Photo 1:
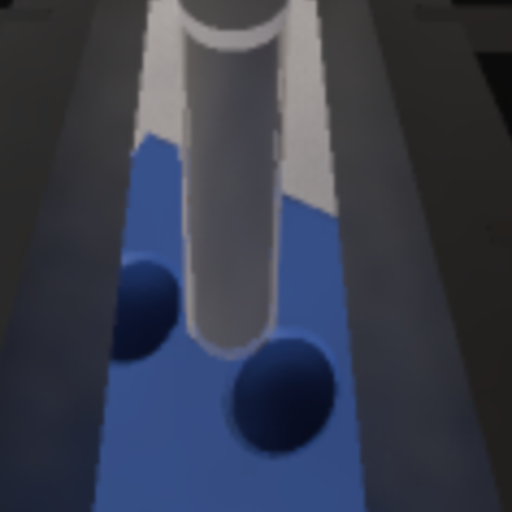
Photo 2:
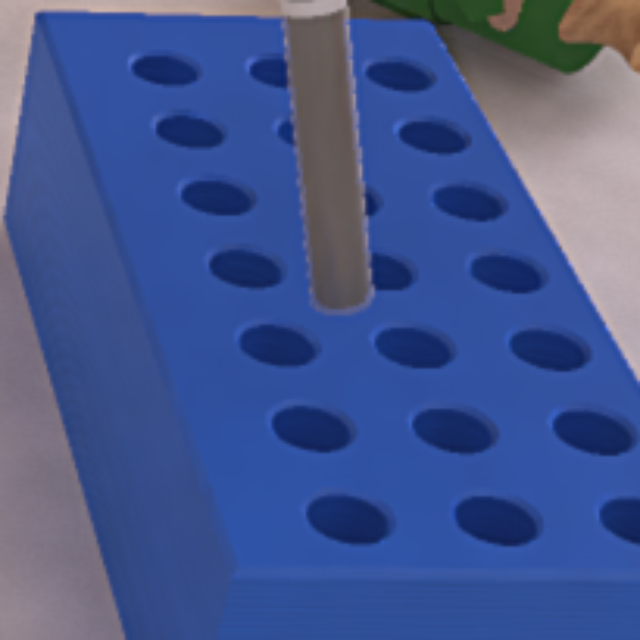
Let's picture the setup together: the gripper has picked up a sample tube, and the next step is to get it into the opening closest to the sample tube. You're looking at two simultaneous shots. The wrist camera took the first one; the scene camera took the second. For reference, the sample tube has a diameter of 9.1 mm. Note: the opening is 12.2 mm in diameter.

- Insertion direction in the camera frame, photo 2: [-0.07, 0.79, 0.61]
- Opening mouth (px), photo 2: (311, 425)
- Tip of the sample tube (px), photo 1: (231, 318)
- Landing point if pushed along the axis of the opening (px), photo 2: (314, 418)
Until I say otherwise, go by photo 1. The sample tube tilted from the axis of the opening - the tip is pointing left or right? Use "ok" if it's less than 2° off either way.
Left
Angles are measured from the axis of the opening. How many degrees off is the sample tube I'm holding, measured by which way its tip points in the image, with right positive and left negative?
-18°
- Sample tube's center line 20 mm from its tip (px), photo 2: (330, 178)
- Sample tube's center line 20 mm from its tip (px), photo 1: (231, 199)
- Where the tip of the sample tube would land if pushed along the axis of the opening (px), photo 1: (290, 404)
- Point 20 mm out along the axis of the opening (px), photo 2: (338, 316)
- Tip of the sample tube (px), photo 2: (342, 304)
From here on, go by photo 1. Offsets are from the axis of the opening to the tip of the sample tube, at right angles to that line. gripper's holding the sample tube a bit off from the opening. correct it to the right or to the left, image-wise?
to the left
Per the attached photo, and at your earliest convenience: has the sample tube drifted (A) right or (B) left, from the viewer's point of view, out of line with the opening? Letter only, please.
A
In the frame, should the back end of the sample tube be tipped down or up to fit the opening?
down
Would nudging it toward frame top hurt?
No
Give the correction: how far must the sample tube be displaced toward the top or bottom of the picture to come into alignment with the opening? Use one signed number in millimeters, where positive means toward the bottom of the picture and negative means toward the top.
-2 mm
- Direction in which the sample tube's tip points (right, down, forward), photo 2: [0.18, 0.89, 0.42]
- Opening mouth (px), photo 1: (281, 390)
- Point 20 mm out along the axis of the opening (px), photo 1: (224, 308)
